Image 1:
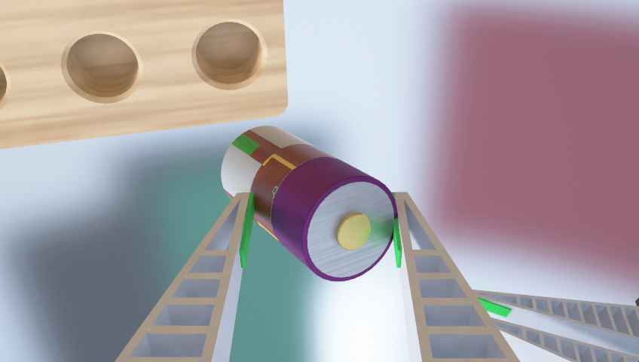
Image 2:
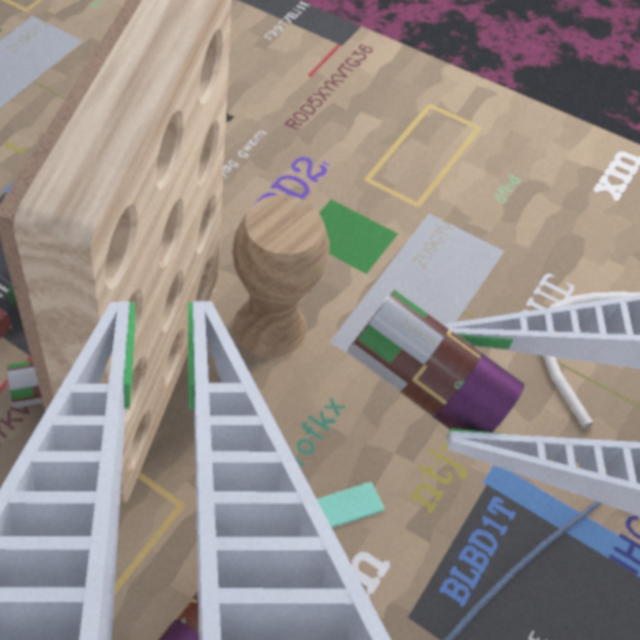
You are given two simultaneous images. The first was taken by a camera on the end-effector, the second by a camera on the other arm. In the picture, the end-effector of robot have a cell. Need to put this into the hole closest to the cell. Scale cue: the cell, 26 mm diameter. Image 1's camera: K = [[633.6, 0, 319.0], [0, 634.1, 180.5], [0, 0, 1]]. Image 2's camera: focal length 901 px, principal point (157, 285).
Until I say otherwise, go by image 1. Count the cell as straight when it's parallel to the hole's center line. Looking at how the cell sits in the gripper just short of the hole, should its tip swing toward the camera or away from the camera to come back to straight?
Its tip should swing 10° toward the camera.
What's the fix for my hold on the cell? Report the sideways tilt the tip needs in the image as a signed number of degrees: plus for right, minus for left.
19°
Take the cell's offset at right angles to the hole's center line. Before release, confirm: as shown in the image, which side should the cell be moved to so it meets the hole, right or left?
Left
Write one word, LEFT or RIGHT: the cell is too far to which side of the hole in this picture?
RIGHT
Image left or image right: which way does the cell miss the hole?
Image right
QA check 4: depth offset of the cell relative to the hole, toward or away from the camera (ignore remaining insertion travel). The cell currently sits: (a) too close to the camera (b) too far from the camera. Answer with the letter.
a
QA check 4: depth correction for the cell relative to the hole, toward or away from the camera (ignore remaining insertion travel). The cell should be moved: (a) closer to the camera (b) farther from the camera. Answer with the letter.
b
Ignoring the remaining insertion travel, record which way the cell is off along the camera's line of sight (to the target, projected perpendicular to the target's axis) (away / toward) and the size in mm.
Toward, 1.0 mm
